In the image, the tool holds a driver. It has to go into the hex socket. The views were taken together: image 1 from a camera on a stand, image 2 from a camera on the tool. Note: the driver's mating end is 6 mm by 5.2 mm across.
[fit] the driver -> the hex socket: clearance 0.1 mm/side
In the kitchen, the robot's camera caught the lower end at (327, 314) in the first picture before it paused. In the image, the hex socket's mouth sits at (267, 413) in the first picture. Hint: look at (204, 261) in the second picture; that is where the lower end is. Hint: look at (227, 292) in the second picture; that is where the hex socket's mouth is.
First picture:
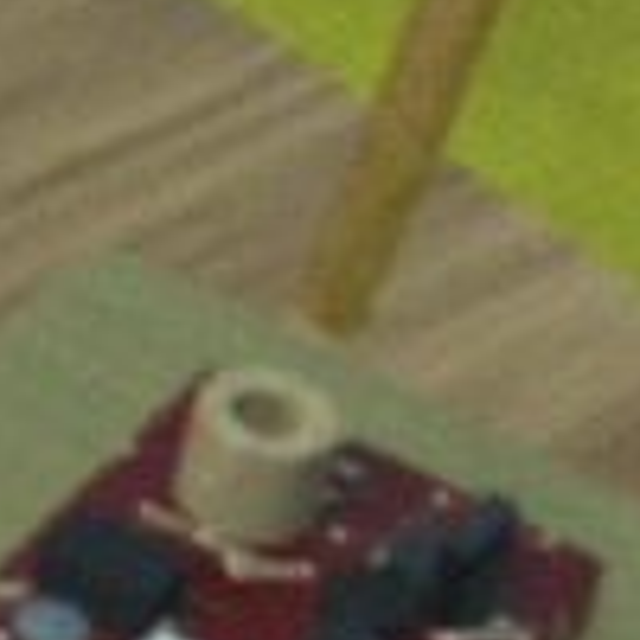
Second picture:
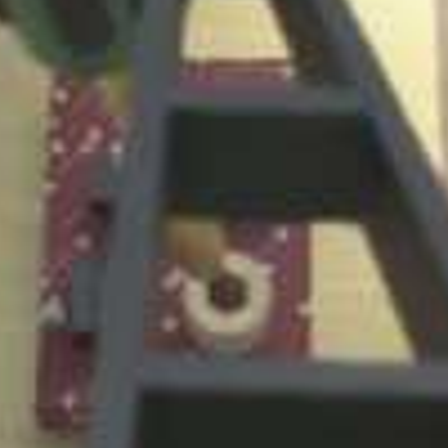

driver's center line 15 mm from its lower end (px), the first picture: (395, 152)
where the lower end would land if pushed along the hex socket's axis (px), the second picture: (206, 292)
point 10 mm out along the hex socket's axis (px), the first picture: (295, 305)
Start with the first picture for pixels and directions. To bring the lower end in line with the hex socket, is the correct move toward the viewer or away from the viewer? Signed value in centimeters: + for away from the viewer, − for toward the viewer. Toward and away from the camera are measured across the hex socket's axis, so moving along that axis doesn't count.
0.09
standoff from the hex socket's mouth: 1.06 cm
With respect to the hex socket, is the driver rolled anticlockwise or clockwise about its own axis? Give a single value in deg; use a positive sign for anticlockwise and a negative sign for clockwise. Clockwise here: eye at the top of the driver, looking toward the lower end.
-2
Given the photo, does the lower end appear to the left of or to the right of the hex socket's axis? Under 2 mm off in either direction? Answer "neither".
right
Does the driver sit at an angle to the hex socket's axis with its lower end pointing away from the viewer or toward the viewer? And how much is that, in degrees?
toward, 2°
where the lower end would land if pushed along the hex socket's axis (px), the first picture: (298, 428)
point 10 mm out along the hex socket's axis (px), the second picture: (226, 263)
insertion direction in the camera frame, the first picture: [-0.14, 0.79, 0.60]
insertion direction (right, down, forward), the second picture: [0.05, 0.53, 0.85]
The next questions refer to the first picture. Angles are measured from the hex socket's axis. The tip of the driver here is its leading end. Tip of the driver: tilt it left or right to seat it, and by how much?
Right by 7°
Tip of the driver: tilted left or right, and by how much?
Left by 7°
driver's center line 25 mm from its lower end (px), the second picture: (177, 193)
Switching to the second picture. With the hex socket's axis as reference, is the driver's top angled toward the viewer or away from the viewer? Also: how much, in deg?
toward, 4°
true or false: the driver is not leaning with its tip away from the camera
false
